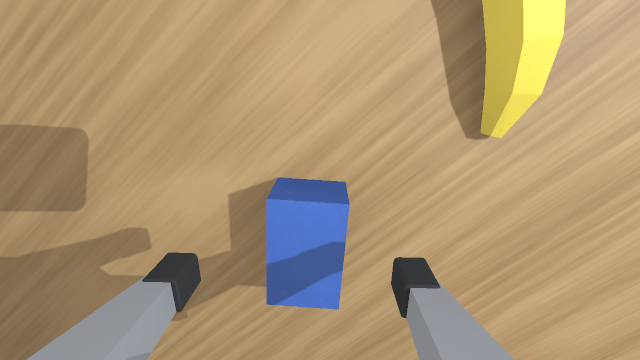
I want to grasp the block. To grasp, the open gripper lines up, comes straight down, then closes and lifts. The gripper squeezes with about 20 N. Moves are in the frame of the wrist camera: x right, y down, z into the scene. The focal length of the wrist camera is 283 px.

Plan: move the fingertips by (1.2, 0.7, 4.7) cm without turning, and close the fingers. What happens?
It's held firmly, and lifts cleanly.

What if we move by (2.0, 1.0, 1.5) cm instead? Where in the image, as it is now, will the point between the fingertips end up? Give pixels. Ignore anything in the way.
(350, 282)

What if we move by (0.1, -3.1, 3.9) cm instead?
(305, 176)
